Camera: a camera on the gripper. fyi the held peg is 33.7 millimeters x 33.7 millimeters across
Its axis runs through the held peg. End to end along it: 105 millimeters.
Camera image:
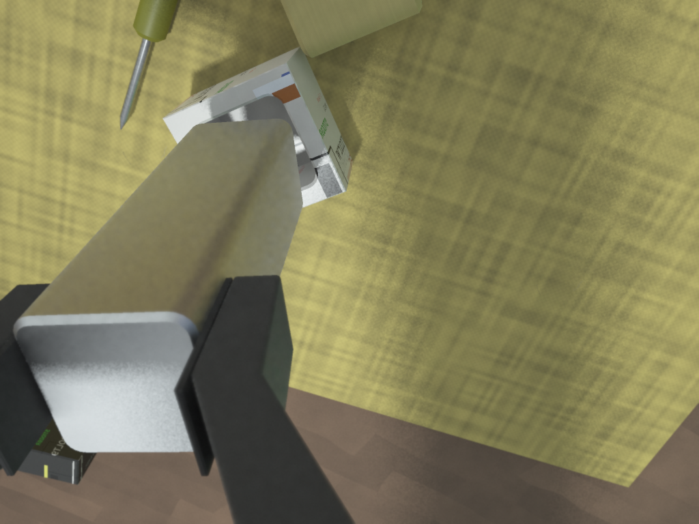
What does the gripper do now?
Twist the held peg 18° counterclockwise, as seen from its tail end. Move the held peg 1 mm left and 1 mm down in the image. Then push it straight in.

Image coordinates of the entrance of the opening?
(255, 155)

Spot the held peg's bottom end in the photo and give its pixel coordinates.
(248, 169)

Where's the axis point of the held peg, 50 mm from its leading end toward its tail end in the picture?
(206, 243)

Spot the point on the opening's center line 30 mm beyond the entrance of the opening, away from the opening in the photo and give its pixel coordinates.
(234, 188)

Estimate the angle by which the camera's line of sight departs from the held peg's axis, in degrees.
26°

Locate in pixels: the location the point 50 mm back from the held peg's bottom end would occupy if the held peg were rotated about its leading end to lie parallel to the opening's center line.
(204, 238)

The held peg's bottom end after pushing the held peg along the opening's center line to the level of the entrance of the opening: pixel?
(259, 152)
